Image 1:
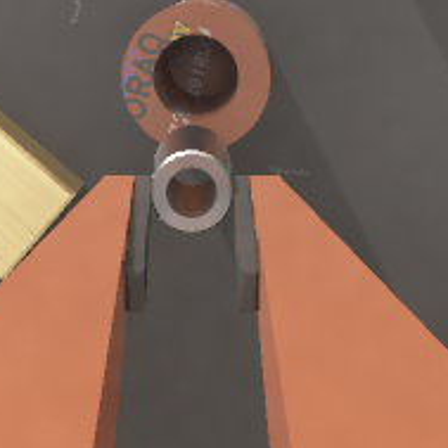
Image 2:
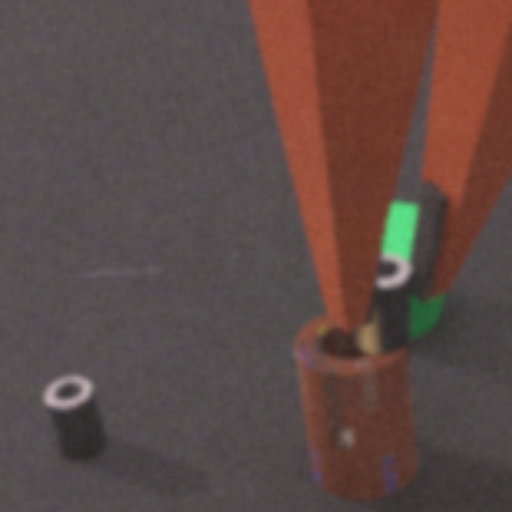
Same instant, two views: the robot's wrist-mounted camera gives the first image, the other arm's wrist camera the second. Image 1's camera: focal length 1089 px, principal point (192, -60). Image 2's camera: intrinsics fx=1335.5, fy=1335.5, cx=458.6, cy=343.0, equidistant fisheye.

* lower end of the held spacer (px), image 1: (192, 162)
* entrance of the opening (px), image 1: (195, 77)
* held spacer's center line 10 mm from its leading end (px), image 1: (192, 183)
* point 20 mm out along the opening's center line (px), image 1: (187, 94)
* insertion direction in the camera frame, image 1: [0.05, 0.02, 1.00]
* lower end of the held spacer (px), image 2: (382, 337)
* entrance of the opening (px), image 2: (351, 340)
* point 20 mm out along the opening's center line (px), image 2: (341, 246)
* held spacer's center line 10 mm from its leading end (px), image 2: (382, 289)
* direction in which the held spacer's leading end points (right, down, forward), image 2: [-0.04, 0.80, 0.60]
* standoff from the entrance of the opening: 6 mm
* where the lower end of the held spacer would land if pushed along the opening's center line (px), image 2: (384, 367)
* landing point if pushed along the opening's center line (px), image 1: (195, 154)

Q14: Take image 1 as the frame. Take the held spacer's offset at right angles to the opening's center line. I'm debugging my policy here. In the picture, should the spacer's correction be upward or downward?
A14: Upward

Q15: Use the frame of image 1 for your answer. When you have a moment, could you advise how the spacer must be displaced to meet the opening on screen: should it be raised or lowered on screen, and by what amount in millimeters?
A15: Raised, 11 mm

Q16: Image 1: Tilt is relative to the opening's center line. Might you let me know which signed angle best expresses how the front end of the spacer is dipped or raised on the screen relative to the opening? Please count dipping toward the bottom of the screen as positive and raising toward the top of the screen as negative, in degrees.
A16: -4°

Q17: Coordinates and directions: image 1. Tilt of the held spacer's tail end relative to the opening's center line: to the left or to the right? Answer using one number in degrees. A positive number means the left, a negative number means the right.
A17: -3

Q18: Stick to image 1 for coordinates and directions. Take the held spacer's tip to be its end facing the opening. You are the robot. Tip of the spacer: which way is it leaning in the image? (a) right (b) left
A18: b

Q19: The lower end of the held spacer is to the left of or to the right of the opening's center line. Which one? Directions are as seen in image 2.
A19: right

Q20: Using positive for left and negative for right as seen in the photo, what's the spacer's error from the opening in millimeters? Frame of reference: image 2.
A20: -5 mm
